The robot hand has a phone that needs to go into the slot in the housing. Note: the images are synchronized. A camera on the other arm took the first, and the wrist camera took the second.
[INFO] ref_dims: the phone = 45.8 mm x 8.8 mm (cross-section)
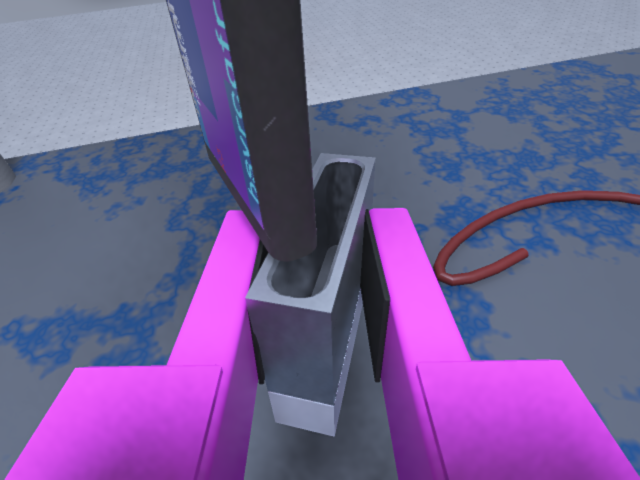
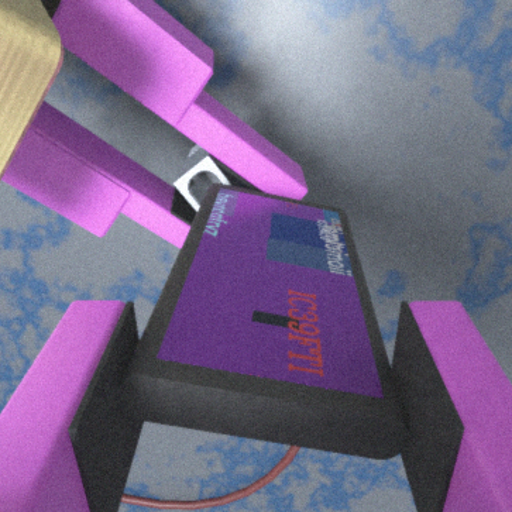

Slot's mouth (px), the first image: (324, 212)
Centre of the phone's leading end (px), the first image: (254, 192)
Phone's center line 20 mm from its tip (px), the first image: (235, 98)
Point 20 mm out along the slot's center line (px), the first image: (321, 119)
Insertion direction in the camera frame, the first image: [0.04, 0.77, 0.64]
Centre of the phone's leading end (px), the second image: (277, 209)
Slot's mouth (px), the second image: (241, 232)
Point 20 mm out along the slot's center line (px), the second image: (238, 257)
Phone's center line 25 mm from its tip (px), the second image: (275, 237)
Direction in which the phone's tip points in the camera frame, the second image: [0.01, -0.52, 0.85]
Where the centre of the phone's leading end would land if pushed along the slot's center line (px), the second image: (277, 205)
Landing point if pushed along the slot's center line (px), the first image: (256, 205)
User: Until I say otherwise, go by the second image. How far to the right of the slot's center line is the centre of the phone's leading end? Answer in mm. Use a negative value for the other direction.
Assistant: 11
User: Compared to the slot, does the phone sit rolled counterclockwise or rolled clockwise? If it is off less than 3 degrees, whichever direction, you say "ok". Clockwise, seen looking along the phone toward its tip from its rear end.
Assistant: Counterclockwise
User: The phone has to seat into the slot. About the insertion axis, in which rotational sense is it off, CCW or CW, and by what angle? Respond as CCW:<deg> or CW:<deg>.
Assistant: CCW:42
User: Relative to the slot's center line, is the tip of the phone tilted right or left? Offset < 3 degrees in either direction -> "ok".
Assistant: ok
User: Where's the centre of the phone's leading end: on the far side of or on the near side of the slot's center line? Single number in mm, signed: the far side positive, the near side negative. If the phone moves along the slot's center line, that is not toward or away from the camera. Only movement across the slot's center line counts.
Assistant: -10
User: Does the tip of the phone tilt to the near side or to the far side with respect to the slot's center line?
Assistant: Far side
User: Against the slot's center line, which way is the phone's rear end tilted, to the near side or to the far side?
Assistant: Near side
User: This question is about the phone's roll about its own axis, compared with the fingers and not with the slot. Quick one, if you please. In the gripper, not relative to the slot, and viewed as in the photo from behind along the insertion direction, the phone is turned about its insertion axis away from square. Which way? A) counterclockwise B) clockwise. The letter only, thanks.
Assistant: B
